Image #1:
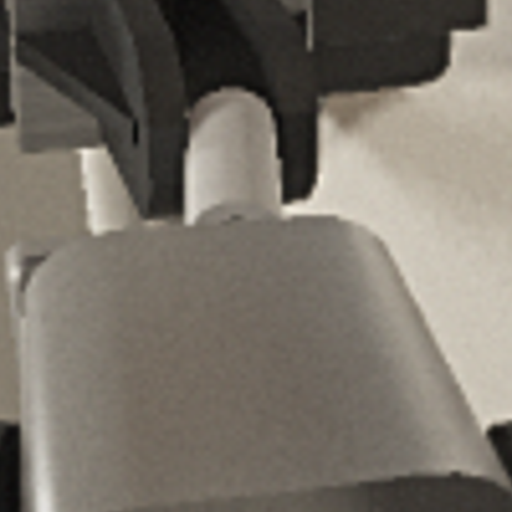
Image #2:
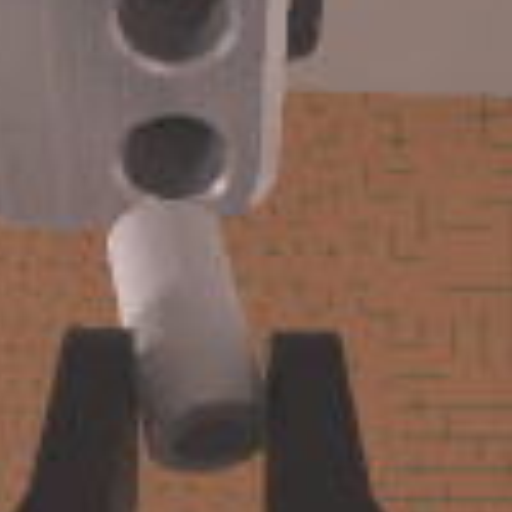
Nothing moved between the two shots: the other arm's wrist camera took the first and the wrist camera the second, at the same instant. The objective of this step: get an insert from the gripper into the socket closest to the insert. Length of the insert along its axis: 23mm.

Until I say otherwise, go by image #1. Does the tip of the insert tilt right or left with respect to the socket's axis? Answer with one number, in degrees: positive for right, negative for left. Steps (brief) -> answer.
Tip at (236, 241)
20 mm back along its center line: (231, 136)
If it were straight, that would be at (210, 154)
The difference has a component of 24.7 px right
At about 8.66 px/mm, that's 24.7 / 8.66 = 2.9 mm
Its tail end leans asin(2.9 / 20) = 8° that way, so its tip points left
So: -8
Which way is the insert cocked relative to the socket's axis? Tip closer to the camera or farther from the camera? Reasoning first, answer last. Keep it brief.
Tip at (236, 241)
20 mm back along its center line: (231, 136)
If it were straight, that would be at (210, 154)
The difference has a component of 11.6 px closer to the camera
At about 7.68 px/mm, that's 11.6 / 7.68 = 1.5 mm
Its tail end leans asin(1.5 / 20) = 4° that way, so its tip points farther from the camera
So: farther
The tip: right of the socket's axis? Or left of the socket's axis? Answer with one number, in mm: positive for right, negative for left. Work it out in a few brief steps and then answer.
Tip at (236, 241), socket at (275, 303)
Gap along the axis ≈ 12.5 mm
Pushed straight in, it lands at (256, 310)
Its miss has a component of 19.6 px left
Scale that way ≈ 10.98 px/mm
Offset = 19.6 / 10.98 = 1.8 mm
So: -1.8
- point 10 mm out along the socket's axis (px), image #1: (257, 248)
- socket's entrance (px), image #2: (174, 163)
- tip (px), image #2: (163, 239)
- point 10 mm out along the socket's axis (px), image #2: (180, 226)
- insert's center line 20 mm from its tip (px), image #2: (206, 415)
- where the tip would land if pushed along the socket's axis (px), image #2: (157, 159)
